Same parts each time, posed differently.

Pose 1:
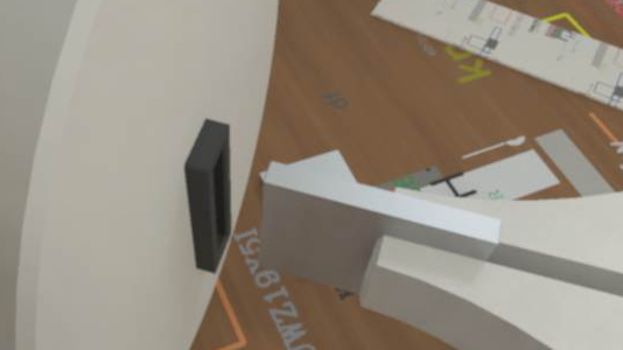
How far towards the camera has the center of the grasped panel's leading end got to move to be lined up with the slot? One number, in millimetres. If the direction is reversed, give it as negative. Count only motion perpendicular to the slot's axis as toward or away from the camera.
0.0
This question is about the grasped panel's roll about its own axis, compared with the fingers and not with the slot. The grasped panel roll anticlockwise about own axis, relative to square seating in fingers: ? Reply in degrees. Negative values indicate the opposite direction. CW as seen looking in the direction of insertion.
0
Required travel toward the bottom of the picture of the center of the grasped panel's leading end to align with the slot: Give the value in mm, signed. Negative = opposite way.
0.0
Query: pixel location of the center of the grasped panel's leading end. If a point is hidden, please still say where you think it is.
x=263, y=218
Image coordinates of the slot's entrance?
x=221, y=206

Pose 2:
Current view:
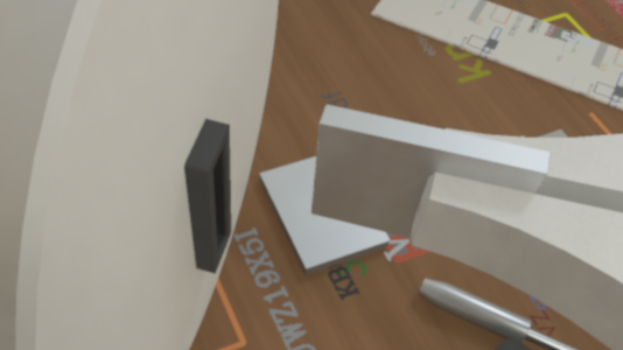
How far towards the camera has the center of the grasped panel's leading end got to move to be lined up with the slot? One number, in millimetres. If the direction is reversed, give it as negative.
9.9
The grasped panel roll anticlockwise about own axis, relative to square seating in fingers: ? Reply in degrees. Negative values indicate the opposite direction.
0
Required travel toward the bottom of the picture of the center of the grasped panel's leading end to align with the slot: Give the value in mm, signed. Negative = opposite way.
14.1
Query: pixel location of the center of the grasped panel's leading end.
x=317, y=164
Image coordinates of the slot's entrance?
x=221, y=206

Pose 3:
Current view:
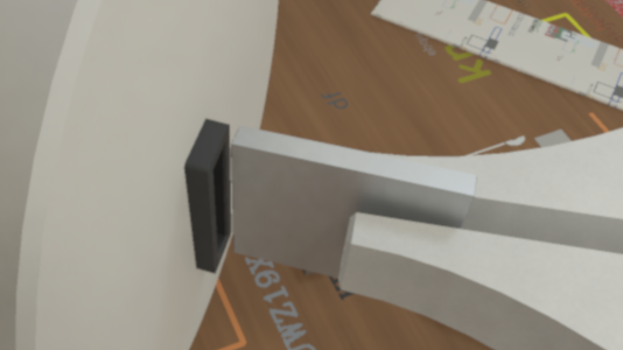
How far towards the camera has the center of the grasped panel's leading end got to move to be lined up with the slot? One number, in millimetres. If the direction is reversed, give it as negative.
-4.4
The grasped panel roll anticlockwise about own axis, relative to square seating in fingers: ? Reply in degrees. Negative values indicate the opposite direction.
-7
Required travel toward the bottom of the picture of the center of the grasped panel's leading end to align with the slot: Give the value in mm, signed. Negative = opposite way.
3.3
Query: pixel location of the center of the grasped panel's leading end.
x=235, y=194
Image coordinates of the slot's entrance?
x=221, y=206

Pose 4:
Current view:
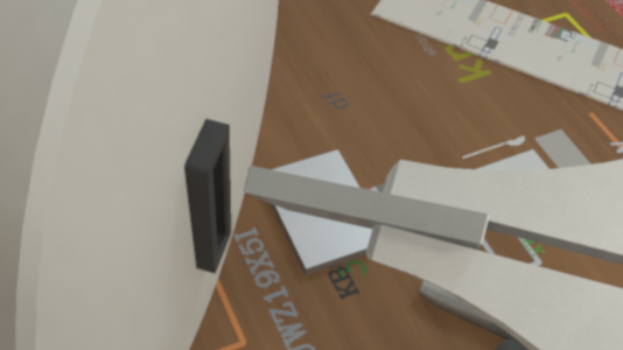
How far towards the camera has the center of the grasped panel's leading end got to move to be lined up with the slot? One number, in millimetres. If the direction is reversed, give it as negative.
2.4
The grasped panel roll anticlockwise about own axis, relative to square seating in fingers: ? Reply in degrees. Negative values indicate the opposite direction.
0
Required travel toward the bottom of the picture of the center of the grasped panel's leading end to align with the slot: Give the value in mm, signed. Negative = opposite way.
6.0
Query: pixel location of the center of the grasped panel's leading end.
x=269, y=190
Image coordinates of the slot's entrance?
x=221, y=206

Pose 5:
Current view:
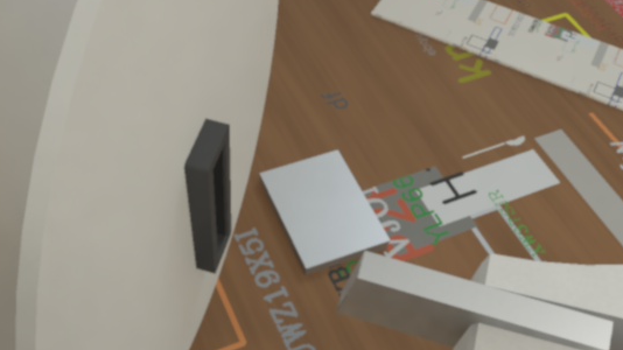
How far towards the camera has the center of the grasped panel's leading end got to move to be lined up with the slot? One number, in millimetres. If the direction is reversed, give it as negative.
-3.7
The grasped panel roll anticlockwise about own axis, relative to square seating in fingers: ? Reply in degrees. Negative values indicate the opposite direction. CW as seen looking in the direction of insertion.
9
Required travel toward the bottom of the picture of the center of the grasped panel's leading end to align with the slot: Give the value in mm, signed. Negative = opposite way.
-8.5
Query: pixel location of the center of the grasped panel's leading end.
x=348, y=284
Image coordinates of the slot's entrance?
x=221, y=206

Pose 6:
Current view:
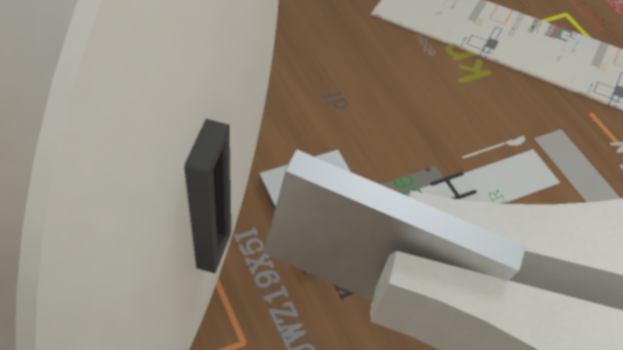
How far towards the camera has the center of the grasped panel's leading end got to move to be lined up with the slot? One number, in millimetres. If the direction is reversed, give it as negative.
-5.0
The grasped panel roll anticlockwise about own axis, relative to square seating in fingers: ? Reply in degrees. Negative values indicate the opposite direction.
0
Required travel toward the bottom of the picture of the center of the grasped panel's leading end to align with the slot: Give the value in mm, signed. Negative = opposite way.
3.1
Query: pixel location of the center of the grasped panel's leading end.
x=277, y=206
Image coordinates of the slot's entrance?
x=221, y=206

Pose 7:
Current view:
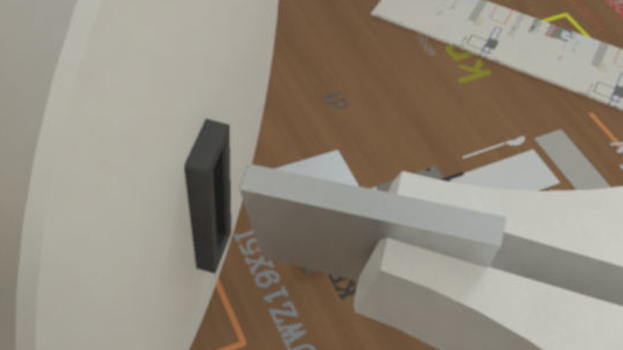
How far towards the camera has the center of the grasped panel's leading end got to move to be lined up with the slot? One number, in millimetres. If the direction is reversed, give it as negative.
-8.3
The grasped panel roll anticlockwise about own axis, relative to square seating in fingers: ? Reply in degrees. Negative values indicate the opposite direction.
10
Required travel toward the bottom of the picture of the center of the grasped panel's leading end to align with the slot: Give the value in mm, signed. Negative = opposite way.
0.1
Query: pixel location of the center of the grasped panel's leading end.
x=255, y=215
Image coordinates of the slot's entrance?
x=221, y=206

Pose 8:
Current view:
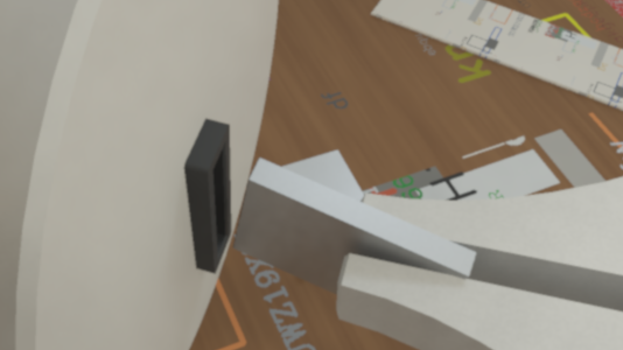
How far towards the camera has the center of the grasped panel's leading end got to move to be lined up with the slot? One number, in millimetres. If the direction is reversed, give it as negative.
-1.9
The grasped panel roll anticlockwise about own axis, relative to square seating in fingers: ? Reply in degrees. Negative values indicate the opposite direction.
0
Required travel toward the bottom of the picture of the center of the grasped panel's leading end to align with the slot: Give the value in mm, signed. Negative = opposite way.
1.1
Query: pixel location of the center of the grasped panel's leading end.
x=244, y=207
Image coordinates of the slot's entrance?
x=221, y=206
